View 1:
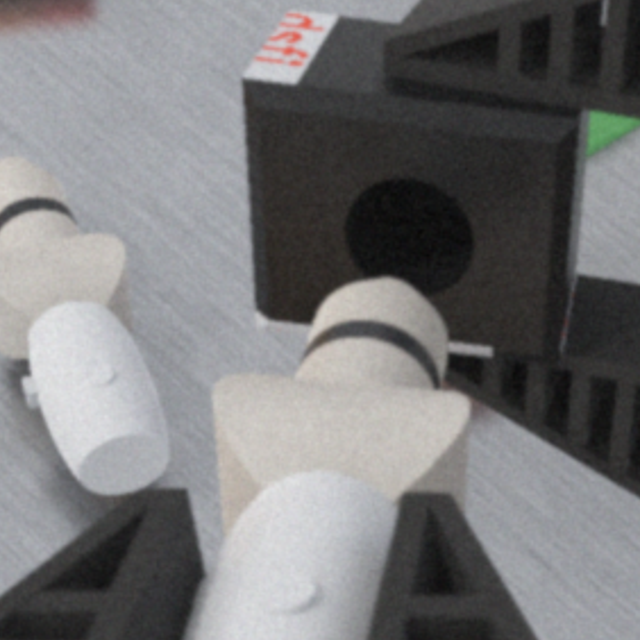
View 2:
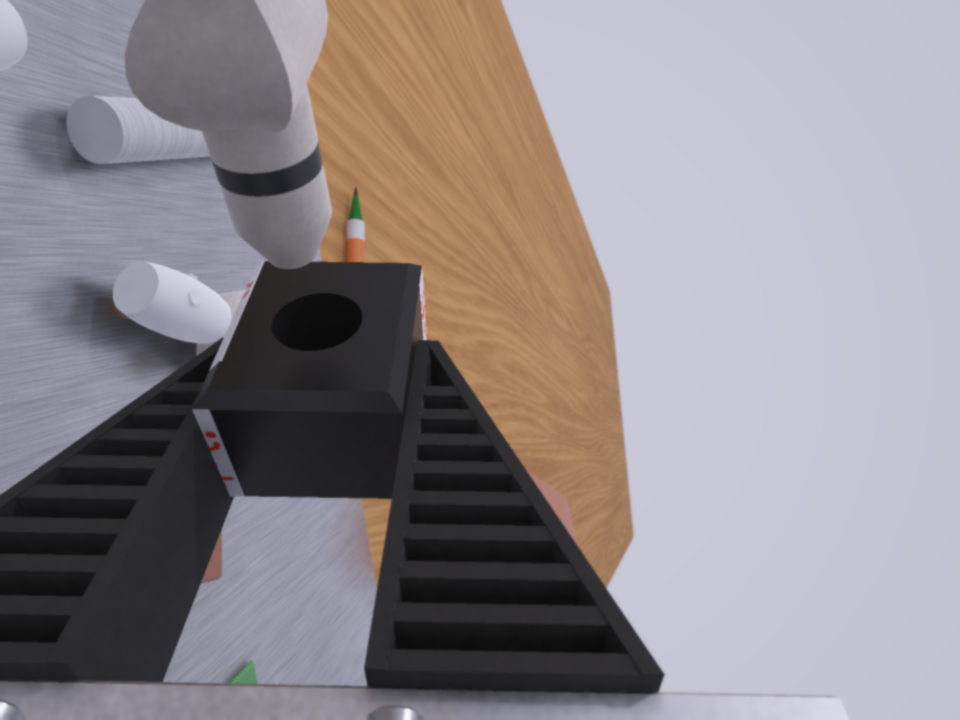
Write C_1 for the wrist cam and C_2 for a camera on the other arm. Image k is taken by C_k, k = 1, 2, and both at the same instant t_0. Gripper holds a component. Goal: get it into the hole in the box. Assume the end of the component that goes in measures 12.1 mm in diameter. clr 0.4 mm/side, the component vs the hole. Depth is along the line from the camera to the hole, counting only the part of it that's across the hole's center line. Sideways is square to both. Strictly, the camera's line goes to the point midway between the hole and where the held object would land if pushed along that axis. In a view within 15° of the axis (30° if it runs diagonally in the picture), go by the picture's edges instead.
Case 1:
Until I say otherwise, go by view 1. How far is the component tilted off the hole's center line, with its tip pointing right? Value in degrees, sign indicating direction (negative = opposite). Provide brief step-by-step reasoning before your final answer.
Tip at (389, 307)
30 mm back along its center line: (338, 501)
If it were straight, that would be at (318, 495)
The difference has a component of 20.2 px right
At about 13.14 px/mm, that's 20.2 / 13.14 = 1.5 mm
Its tail end leans asin(1.5 / 30) = 3° that way, so its tip points left
Final answer: -3
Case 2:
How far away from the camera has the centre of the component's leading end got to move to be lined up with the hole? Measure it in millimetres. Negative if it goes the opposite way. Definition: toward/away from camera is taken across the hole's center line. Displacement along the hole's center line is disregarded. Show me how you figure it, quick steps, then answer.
View 1: tip at (389, 307), hole at (409, 239)
View 2: tip at (292, 254), hole at (317, 320)
Let g be the gap along the axis, d the offset away from view 1's camera, and s the offset to the right in view 1
s ≈ 0.6 mm
In view 1 it looks 6.5 mm out along the axis: 0.48 g + 0.88 d = 6.5
In view 2 it looks 9.1 mm out along the axis: 0.78 g + 0.37 d - 0.51 s = 9.1
Solving: g = 11.5 mm, d = 1.1 mm
Final answer: -1.1
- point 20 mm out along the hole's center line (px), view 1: (369, 341)
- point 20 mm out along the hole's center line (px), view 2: (290, 195)
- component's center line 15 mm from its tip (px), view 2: (265, 149)
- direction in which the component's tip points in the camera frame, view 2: [0.01, 0.69, 0.73]
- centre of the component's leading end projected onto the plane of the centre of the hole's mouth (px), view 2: (308, 321)
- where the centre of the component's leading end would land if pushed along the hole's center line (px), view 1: (411, 251)
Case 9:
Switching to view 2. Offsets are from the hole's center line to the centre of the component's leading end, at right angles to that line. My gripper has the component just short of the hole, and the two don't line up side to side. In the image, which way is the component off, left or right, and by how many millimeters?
Left, 1.3 mm
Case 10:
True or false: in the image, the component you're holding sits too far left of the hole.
True
